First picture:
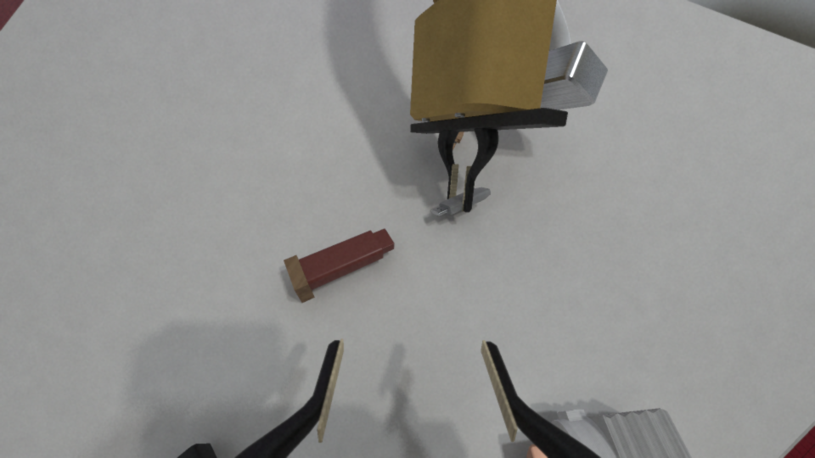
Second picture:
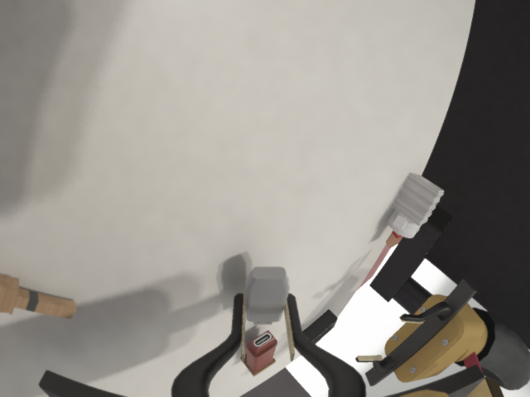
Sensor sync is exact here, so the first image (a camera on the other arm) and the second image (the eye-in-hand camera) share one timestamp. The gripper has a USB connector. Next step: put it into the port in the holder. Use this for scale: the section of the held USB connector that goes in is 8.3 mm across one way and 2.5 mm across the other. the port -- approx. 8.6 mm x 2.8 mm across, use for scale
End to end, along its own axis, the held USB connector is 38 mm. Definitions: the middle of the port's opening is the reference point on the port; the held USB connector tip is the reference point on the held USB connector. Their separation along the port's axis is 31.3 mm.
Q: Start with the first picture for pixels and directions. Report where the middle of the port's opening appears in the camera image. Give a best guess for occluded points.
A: x=389, y=238
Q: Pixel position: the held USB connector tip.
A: x=435, y=213
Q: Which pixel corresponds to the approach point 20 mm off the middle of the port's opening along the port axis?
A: x=420, y=225
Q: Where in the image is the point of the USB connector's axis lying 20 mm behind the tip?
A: x=462, y=201
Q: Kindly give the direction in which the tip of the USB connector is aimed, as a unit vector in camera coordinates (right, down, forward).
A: [-0.86, 0.38, -0.33]
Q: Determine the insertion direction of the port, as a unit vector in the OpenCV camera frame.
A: [-0.87, 0.36, -0.34]
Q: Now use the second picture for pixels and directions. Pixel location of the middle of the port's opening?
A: x=262, y=339
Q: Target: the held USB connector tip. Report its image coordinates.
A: x=262, y=322
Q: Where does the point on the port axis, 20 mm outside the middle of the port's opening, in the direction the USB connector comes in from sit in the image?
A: x=264, y=325
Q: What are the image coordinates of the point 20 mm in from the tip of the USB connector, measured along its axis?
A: x=265, y=300
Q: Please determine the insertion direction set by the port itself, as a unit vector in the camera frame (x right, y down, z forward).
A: [-0.03, 0.77, 0.64]
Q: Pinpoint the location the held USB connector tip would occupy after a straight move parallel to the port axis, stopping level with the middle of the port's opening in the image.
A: x=260, y=344
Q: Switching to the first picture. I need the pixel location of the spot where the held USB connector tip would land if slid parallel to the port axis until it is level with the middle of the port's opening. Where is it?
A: x=387, y=233
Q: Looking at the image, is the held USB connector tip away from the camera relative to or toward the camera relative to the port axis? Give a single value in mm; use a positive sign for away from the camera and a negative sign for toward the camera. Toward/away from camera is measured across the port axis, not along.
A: 0
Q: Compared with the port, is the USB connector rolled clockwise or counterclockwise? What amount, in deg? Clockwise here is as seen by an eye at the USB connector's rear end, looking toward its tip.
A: 35° clockwise
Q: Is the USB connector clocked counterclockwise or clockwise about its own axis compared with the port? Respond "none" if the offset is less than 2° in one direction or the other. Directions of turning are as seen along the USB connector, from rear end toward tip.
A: clockwise
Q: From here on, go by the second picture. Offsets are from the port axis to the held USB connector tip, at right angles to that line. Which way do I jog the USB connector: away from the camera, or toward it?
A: away
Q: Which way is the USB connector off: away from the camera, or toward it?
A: toward
